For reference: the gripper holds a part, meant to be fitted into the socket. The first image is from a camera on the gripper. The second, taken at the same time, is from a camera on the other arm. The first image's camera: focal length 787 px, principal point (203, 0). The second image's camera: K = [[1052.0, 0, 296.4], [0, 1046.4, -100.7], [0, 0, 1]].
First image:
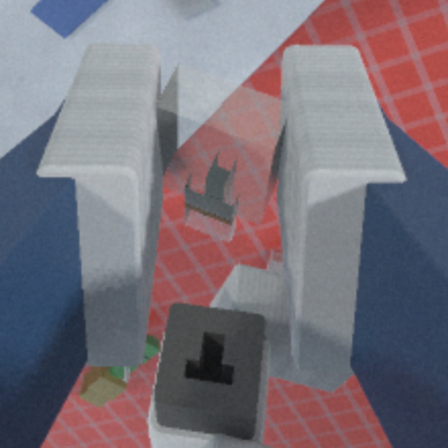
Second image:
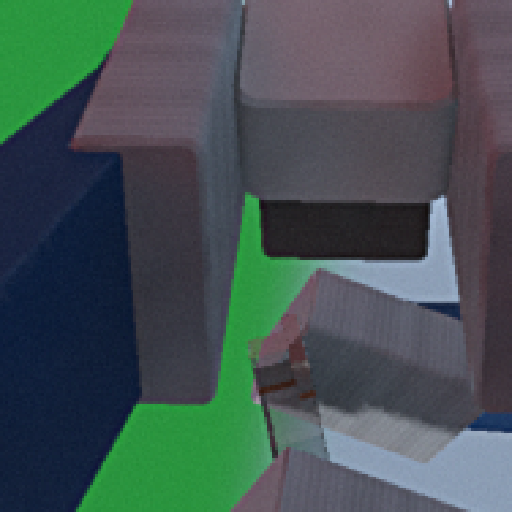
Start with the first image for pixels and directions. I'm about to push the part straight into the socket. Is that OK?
Not yet. Swing the part's tail end 7° away from the camera, pivoting on its tip. Roll it 14° counterclockwise, as seen from its tail end. Move the part 1 mm left and 8 mm towards the camera. Then push it straight in.
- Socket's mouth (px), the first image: (211, 356)
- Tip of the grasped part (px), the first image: (215, 213)
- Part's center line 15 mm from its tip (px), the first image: (219, 164)
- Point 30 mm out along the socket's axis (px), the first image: (211, 267)
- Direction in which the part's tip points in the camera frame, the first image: [-0.02, 0.64, 0.77]
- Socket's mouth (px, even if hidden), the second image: (344, 192)
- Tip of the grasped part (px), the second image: (275, 342)
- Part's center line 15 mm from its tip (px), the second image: (291, 411)
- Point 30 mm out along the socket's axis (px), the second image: (344, 349)
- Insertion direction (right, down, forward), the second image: [-0.02, -0.81, -0.59]
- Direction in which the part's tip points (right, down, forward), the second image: [-0.13, -0.83, -0.54]
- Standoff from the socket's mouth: 30 mm
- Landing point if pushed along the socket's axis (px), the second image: (265, 186)
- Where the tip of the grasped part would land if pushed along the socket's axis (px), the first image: (215, 306)
